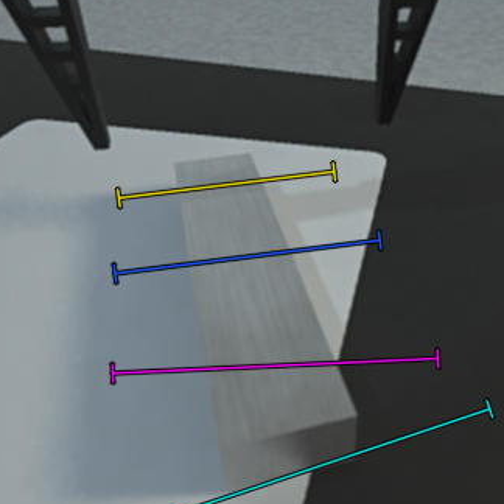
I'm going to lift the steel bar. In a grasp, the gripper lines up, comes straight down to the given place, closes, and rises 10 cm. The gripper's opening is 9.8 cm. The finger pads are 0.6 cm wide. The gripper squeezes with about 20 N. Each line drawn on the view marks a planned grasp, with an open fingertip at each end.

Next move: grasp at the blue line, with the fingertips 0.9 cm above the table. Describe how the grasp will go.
It's held firmly, and lifts cleanly.
